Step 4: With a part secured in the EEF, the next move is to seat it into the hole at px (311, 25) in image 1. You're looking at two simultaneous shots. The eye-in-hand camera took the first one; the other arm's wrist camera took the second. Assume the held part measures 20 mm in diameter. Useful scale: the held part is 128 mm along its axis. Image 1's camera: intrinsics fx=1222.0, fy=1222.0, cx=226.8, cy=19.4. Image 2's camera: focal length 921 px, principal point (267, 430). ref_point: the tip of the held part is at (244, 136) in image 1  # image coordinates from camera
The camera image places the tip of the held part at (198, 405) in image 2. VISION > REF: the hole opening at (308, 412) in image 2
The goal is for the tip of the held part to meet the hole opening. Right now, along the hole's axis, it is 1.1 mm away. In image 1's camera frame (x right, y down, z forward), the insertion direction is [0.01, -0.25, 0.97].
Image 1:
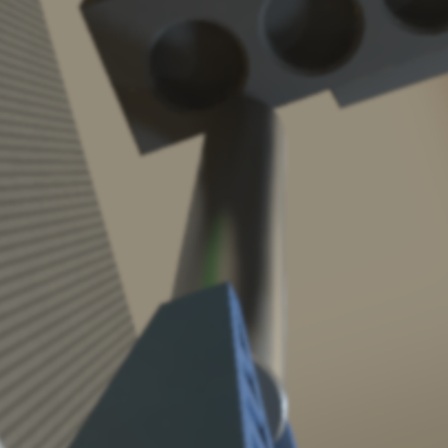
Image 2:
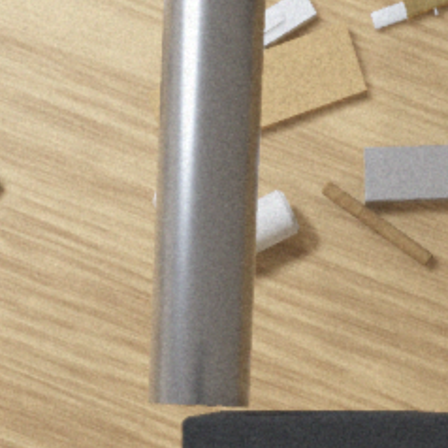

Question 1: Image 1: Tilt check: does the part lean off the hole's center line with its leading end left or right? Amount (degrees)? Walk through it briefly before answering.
Leading end at (244, 136)
50 mm back along its center line: (237, 210)
If it were straight, that would be at (244, 218)
The difference has a component of 6.3 px left
At about 4.81 px/mm, that's 6.3 / 4.81 = 1.3 mm
Its tail end leans asin(1.3 / 50) = 1° that way, so its leading end points right
=> 1 deg right

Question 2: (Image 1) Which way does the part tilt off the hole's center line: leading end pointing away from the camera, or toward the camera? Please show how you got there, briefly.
Leading end at (244, 136)
50 mm back along its center line: (237, 210)
If it were straight, that would be at (244, 218)
The difference has a component of 8.0 px toward the camera
At about 4.48 px/mm, that's 8.0 / 4.48 = 1.8 mm
Its tail end leans asin(1.8 / 50) = 2° that way, so its leading end points away from the camera
=> away

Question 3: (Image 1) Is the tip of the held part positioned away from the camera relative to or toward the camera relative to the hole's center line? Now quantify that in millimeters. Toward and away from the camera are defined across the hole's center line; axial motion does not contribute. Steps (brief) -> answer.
Image 1: leading end at (244, 136), hole at (311, 25)
Image 2: leading end at (198, 405), hole at (308, 412)
Let g be the gap along the axis, d the offset away from image 1's camera, and s the offset to the right in image 1
s ≈ -18.5 mm
In image 1 it looks 23.5 mm out along the axis: 0.26 g + 0.96 d + 0.12 s = 23.5
In image 2 it looks 1.3 mm out along the axis: 1.0 g - 0.01 s = 1.3
Solving: g = 1.1 mm, d = 26.5 mm
=> 26.5 mm away
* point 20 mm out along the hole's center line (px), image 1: (316, 48)
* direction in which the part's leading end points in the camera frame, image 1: [0.04, -0.22, 0.98]
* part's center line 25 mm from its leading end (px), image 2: (203, 278)
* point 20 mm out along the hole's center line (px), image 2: (308, 294)
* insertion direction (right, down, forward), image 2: [0.00, 1.00, 0.03]
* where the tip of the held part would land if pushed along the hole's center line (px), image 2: (198, 411)
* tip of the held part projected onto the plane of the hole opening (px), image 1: (244, 134)

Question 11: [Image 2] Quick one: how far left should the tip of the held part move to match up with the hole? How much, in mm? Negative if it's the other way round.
-20.1

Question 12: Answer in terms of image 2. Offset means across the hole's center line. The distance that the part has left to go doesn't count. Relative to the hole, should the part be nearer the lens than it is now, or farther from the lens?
Nearer

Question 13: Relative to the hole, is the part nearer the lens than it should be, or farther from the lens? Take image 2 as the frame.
Farther
